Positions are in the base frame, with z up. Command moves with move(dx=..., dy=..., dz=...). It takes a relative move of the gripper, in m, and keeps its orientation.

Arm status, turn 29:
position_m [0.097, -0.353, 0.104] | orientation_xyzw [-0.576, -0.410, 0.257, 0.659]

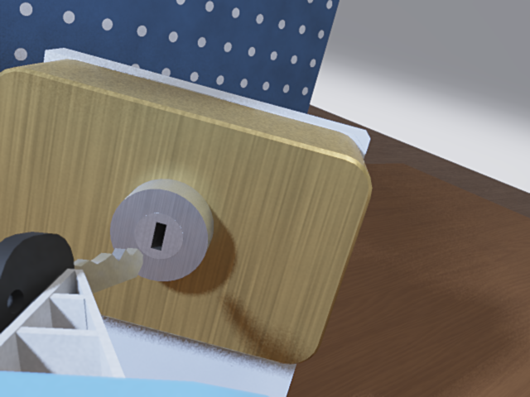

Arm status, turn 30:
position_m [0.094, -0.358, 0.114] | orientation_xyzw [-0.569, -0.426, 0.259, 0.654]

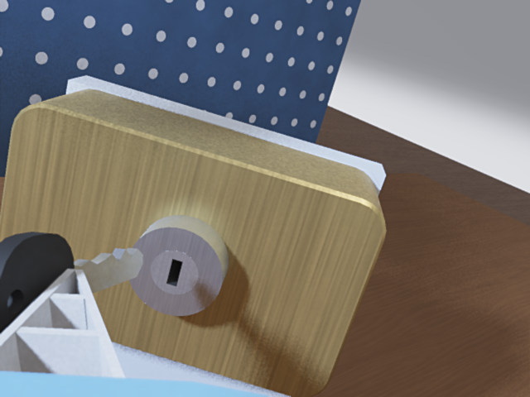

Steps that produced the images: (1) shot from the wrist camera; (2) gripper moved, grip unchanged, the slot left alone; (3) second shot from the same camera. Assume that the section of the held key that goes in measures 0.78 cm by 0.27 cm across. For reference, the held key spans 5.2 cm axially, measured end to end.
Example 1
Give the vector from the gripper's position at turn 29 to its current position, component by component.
[-0.003, -0.005, 0.010]
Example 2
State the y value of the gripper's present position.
-0.358 m
